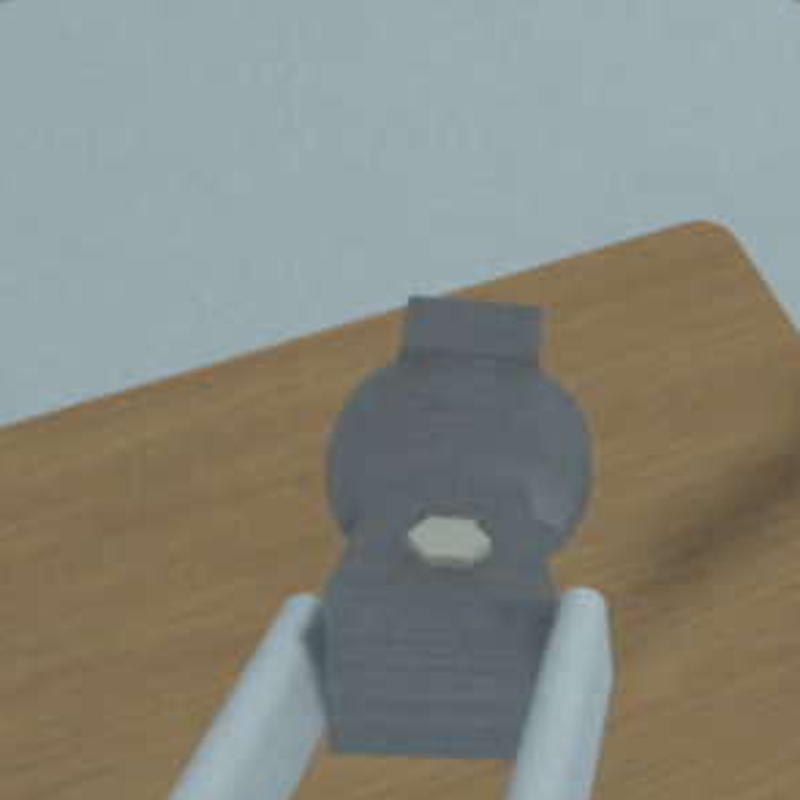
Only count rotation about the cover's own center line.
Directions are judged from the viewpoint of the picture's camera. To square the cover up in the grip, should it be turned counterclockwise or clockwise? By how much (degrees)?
counterclockwise, 10°
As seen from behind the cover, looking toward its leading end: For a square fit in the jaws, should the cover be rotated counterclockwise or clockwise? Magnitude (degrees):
counterclockwise, 10°
